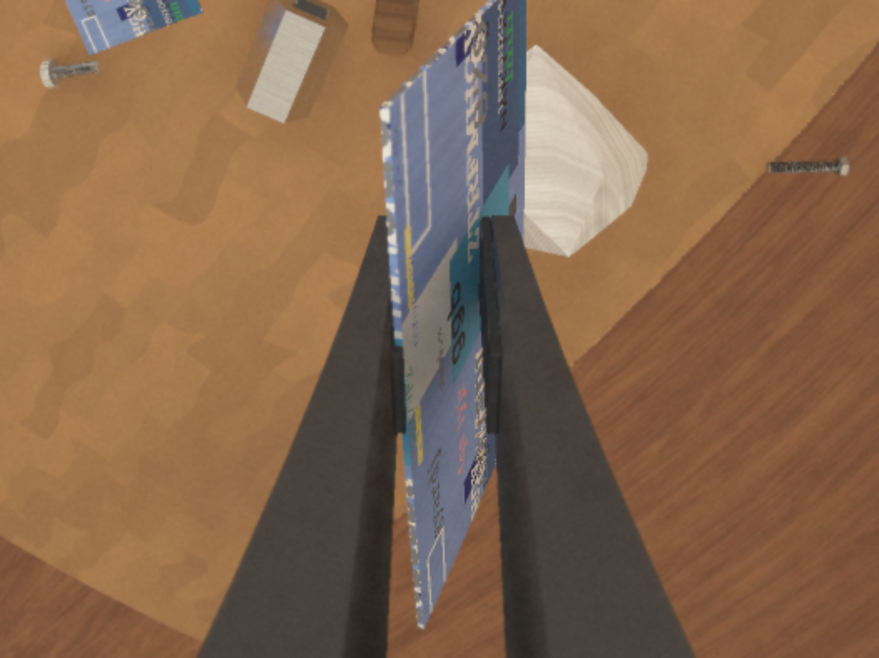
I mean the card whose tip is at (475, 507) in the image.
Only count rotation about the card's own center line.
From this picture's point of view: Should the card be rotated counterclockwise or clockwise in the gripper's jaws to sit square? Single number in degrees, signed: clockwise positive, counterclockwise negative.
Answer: -18.8
